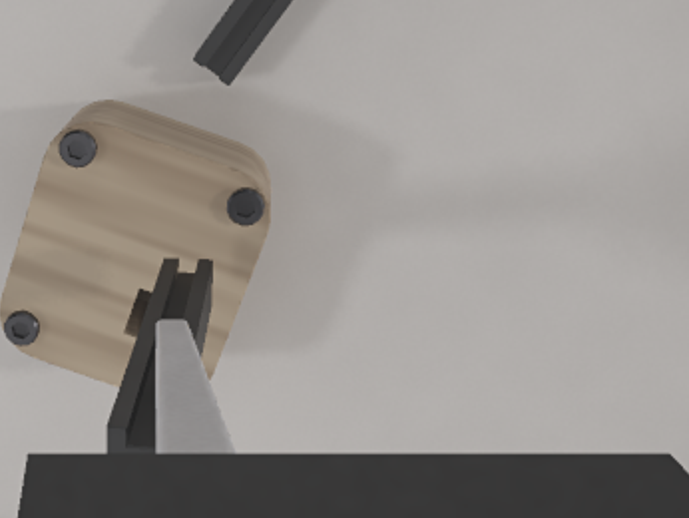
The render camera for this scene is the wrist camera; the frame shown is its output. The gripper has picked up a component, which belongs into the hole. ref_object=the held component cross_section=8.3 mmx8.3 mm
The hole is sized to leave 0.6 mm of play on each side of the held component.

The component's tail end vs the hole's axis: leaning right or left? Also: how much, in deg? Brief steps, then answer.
Tip at (188, 281)
50 mm back along its center line: (153, 412)
If it were straight, that would be at (161, 403)
The difference has a component of 6.0 px left
At about 7.73 px/mm, that's 6.0 / 7.73 = 0.8 mm
Its tail end leans asin(0.8 / 50) = 1° that way, so its tip points right
Answer: Left, 1 degree
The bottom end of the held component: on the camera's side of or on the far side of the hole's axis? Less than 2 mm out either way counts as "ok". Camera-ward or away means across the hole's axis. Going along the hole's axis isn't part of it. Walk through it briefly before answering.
Tip at (188, 281), hole at (155, 319)
Gap along the axis ≈ 11.5 mm
Pushed straight in, it lands at (192, 260)
Its miss has a component of 65.5 px towards the camera
Scale that way ≈ 5.18 px/mm
Offset = 65.5 / 5.18 = 12.6 mm
Answer: Camera's side
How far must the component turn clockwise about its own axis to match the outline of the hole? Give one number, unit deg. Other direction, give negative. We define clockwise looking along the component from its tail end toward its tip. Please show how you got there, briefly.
Across its tip, its midline runs from (164, 280) to (212, 282)
Matched to the hole, that would run from (165, 273) to (211, 289)
So it's rolled about 18° counterclockwise
Answer: 18
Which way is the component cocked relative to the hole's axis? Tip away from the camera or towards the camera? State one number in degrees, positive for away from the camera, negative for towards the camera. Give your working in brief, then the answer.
Tip at (188, 281)
50 mm back along its center line: (153, 412)
If it were straight, that would be at (161, 403)
The difference has a component of 11.2 px away from the camera
At about 6.99 px/mm, that's 11.2 / 6.99 = 1.6 mm
Its tail end leans asin(1.6 / 50) = 2° that way, so its tip points towards the camera
Answer: -2
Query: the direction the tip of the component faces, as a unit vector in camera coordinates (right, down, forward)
[0.15, -0.36, 0.92]
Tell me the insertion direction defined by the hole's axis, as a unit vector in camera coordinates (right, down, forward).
[0.13, -0.33, 0.93]
